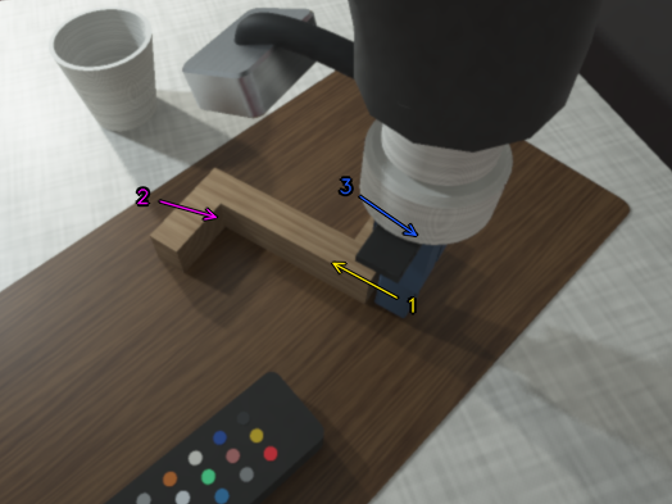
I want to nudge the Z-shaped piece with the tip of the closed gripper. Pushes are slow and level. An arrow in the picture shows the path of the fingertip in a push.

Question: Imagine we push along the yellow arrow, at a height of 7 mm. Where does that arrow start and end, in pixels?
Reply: From [396, 297] to [333, 263]

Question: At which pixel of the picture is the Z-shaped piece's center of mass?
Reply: [286, 232]

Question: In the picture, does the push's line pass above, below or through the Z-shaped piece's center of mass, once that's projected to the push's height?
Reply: Through it

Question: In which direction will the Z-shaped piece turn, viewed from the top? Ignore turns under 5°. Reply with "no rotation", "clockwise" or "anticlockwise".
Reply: no rotation
